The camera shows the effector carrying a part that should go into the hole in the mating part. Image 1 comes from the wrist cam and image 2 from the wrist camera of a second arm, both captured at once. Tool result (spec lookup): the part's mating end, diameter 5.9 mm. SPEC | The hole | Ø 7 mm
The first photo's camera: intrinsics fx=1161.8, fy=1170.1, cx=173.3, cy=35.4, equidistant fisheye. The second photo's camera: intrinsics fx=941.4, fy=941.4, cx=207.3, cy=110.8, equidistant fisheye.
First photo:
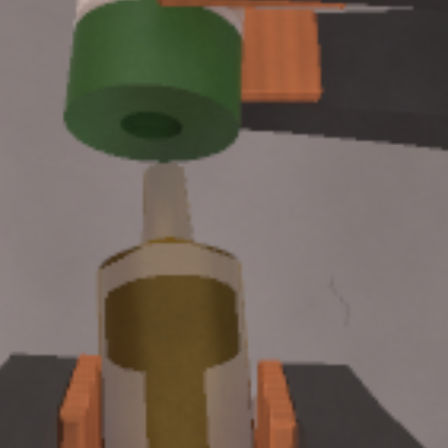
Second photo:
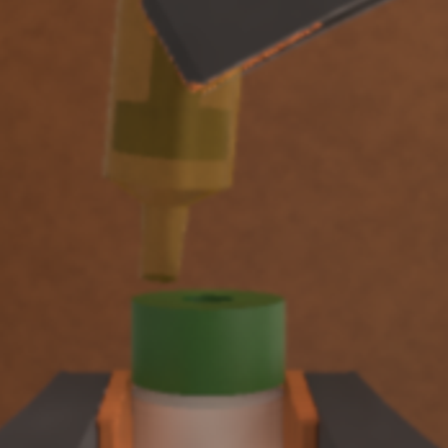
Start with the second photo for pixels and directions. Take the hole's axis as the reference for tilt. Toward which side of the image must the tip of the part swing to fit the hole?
Right

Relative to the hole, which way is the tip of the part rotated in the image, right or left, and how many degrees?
Left, 5 degrees

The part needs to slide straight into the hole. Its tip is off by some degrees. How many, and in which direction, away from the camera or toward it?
6 degrees, away from the camera.

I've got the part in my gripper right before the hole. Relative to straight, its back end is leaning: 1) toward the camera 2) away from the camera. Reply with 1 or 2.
1

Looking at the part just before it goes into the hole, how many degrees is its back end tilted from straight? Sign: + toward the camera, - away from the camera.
+6°

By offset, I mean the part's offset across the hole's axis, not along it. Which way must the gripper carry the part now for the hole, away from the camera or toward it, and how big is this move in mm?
Away from the camera, 1.6 mm.

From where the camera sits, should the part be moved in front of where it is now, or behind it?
behind

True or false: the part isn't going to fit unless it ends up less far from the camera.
False

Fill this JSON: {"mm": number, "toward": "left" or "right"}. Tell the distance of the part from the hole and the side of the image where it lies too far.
{"mm": 6.3, "toward": "left"}

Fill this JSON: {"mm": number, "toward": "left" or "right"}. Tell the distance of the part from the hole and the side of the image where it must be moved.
{"mm": 6.3, "toward": "right"}
